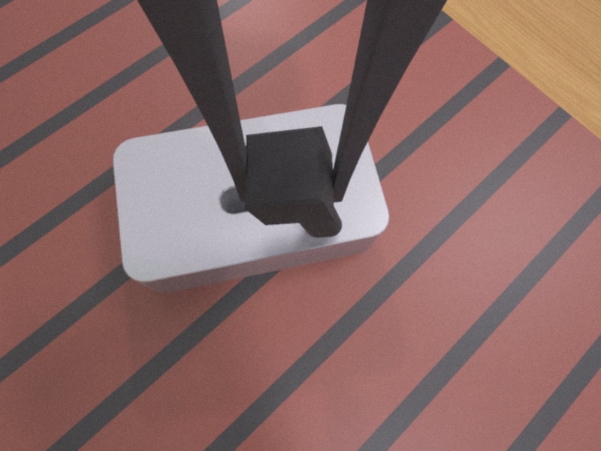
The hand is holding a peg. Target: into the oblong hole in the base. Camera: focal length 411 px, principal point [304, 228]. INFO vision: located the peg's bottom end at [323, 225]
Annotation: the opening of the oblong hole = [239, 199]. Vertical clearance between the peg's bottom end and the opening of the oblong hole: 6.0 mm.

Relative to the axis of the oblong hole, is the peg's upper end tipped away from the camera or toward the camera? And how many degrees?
3 deg toward
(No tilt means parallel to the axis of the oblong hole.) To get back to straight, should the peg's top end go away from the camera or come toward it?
Away
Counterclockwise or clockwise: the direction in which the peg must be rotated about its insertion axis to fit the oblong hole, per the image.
counterclockwise
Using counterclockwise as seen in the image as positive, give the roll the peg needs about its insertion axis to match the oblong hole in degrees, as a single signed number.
12
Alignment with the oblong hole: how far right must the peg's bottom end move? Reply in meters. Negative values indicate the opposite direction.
-0.0341
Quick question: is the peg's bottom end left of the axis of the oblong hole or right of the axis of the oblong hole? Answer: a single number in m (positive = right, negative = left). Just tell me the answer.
0.0341
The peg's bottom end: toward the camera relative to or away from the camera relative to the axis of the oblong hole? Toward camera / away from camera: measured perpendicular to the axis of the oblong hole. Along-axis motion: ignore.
toward
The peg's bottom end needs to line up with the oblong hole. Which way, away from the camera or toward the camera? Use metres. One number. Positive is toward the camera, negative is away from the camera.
-0.0152
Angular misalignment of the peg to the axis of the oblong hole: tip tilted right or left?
right
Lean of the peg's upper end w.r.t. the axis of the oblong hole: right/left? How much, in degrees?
15 deg left
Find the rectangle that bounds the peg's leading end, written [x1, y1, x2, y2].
[306, 213, 342, 237]
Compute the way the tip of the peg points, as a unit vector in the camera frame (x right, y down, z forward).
[0.21, 0.23, 0.95]
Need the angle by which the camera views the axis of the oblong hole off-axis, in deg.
22
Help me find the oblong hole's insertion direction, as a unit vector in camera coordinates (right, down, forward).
[-0.04, 0.30, 0.95]
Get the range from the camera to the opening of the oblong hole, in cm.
17.6 cm
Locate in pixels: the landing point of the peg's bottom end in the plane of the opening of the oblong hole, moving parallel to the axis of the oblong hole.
[322, 230]
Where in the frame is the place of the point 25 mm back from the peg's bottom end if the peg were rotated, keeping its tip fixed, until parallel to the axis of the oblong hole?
[330, 203]
